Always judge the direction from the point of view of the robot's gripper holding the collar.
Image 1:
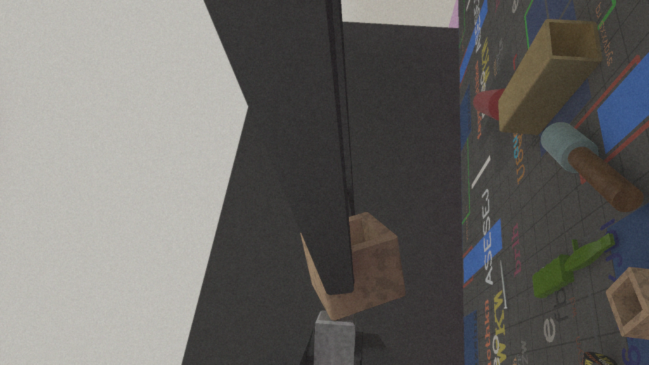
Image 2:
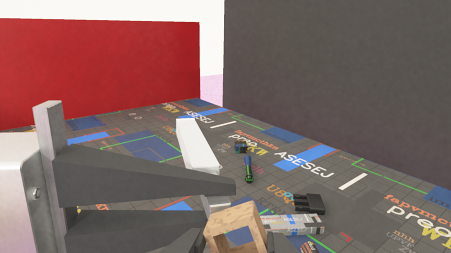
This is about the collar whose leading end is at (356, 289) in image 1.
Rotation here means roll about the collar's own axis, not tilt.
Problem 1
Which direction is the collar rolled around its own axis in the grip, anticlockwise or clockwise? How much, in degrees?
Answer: 21.2 degrees anticlockwise
